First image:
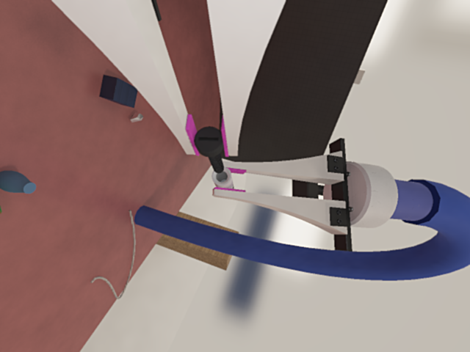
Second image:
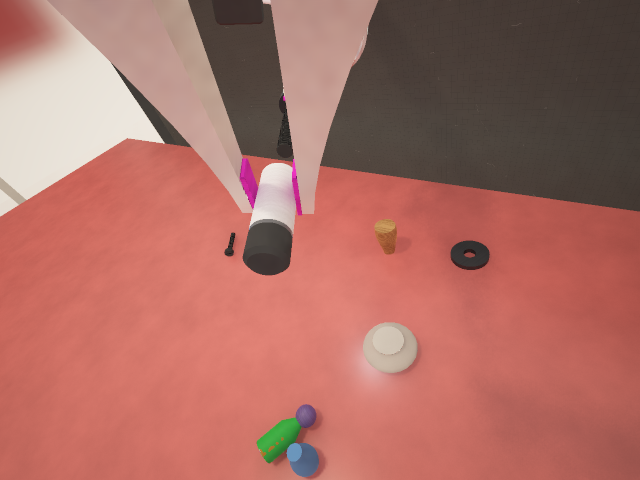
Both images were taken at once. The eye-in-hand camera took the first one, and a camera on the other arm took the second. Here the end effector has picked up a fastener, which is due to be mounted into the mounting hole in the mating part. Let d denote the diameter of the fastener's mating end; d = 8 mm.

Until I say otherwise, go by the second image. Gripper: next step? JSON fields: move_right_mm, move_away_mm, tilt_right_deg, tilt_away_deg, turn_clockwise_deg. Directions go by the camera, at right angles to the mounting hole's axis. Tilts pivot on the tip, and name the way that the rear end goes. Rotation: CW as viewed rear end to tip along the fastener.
{"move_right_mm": 0.0, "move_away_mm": 0.0, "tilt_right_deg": 0, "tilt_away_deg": 0, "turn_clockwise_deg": 0}
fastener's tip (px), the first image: (218, 168)
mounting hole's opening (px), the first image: (221, 175)
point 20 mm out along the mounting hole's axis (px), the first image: (218, 168)
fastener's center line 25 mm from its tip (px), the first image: (214, 156)
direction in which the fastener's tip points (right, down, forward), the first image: [0.04, 0.24, 0.97]
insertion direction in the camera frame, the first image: [0.04, 0.24, 0.97]
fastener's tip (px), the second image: (284, 151)
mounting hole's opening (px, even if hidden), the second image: (280, 178)
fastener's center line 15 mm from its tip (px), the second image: (287, 133)
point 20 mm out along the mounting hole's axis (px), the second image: (284, 151)
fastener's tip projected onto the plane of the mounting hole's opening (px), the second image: (280, 178)
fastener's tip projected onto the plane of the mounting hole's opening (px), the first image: (221, 175)
